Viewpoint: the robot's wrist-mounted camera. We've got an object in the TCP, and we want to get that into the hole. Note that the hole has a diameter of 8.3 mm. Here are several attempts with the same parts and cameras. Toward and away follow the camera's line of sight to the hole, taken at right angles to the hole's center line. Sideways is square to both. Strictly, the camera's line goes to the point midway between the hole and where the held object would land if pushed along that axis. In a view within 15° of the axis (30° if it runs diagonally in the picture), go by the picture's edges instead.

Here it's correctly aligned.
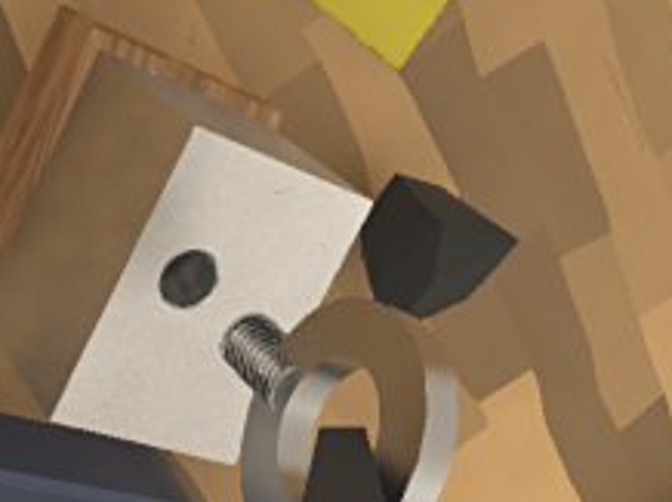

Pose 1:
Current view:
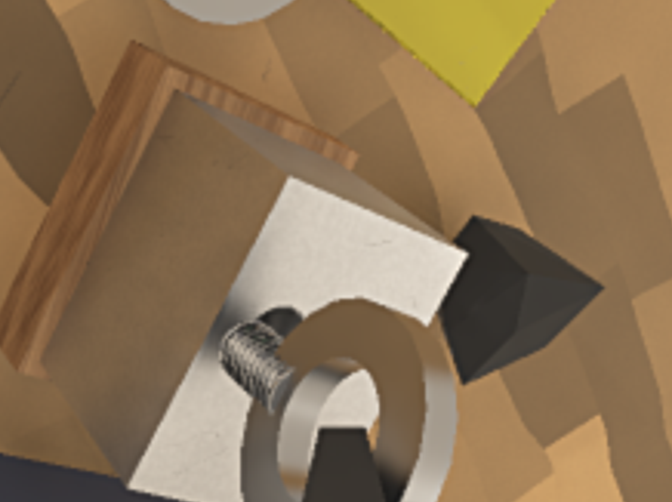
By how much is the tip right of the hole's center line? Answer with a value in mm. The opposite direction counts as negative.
-4

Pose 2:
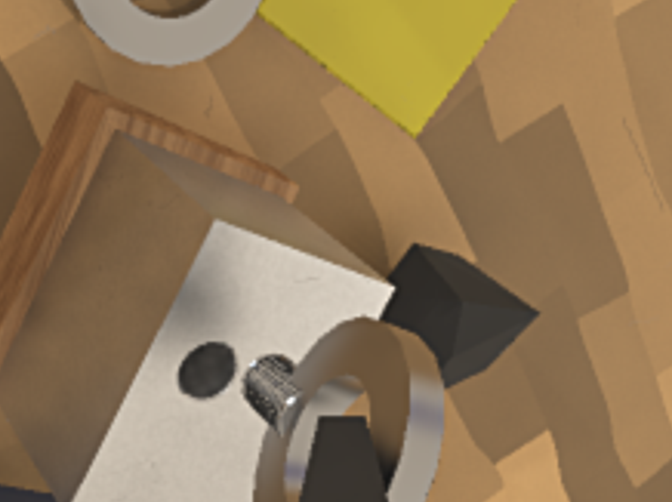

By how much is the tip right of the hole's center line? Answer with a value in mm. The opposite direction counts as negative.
5

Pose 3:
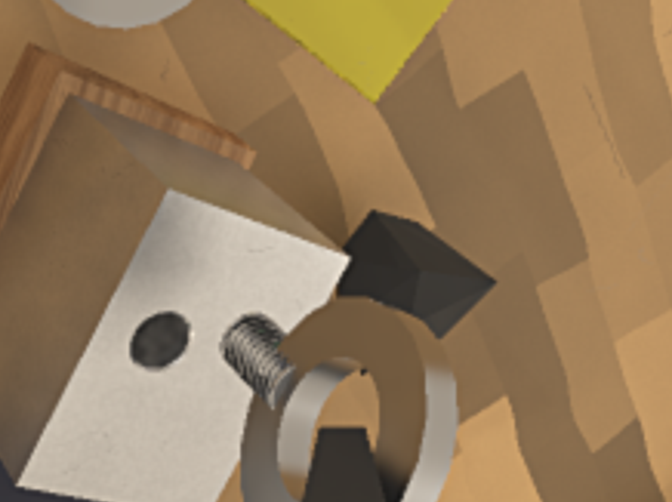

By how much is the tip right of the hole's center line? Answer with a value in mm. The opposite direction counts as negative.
8
